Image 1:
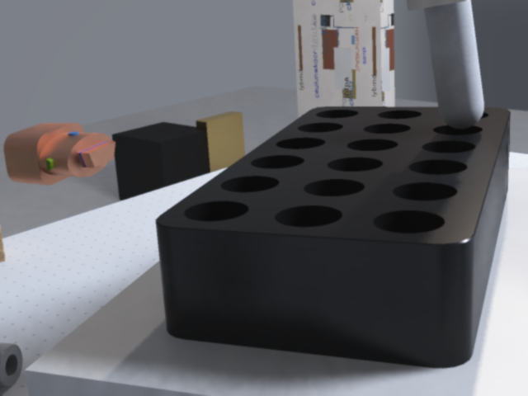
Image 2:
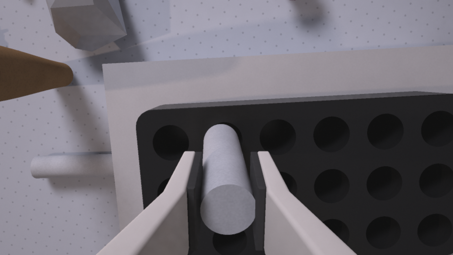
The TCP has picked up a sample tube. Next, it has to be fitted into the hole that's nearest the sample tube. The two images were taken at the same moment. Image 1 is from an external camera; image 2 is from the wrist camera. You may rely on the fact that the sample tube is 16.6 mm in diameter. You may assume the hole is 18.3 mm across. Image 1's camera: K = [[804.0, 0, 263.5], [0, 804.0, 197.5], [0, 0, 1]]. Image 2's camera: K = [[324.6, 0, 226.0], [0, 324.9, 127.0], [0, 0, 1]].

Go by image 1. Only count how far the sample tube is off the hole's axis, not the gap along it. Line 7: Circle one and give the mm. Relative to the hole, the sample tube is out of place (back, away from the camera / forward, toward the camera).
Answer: Back, away from the camera, 1.5 mm

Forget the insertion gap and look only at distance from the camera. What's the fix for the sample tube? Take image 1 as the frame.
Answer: Move it toward the camera.

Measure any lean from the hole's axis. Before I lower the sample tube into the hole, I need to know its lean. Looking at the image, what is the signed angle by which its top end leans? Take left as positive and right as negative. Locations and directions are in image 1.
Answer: 8°

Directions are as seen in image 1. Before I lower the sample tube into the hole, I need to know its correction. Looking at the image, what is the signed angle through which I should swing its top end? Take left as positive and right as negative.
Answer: -8°
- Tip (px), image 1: [464, 127]
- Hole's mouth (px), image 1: [457, 129]
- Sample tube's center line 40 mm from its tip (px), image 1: [449, 22]
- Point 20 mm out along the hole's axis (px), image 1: [458, 76]
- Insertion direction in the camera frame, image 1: [0.06, 0.95, 0.29]
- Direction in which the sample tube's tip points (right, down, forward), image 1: [0.20, 0.94, 0.28]
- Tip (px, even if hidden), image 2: [220, 136]
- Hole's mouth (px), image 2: [224, 140]
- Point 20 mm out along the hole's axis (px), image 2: [223, 148]
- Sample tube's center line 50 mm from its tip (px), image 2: [225, 180]
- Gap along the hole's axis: 0.4 mm
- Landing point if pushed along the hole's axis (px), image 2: [220, 136]
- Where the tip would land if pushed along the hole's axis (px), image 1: [464, 128]

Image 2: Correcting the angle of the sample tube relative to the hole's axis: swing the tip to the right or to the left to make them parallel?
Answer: Right
